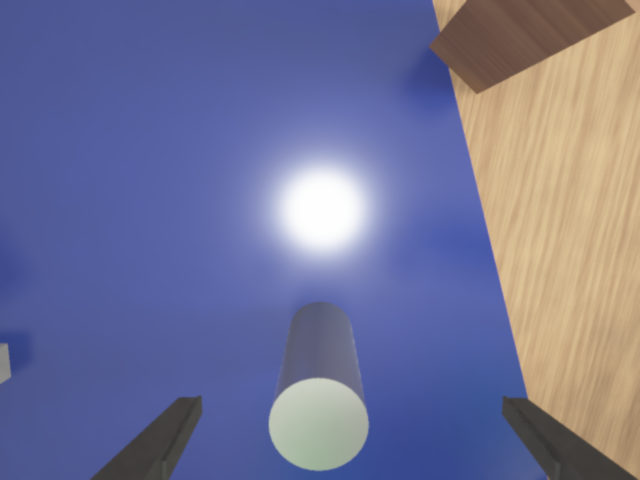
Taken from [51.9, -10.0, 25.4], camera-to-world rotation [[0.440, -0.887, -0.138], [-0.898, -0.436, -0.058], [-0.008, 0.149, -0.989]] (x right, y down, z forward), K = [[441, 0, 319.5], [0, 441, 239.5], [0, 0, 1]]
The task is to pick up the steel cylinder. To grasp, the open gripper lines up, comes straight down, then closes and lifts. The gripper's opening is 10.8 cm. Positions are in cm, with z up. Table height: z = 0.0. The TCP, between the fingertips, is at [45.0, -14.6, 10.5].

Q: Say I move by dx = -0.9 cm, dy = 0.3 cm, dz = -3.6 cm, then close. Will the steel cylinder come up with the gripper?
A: Yes.

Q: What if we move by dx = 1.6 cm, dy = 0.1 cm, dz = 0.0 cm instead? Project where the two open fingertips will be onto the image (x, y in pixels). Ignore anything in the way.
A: [217, 364] and [521, 364]

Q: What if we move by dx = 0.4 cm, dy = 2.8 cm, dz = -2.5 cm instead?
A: [160, 337] and [422, 337]

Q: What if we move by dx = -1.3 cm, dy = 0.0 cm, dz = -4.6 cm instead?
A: [218, 376] and [448, 376]

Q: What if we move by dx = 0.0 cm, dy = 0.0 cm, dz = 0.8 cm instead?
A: [196, 415] and [510, 416]
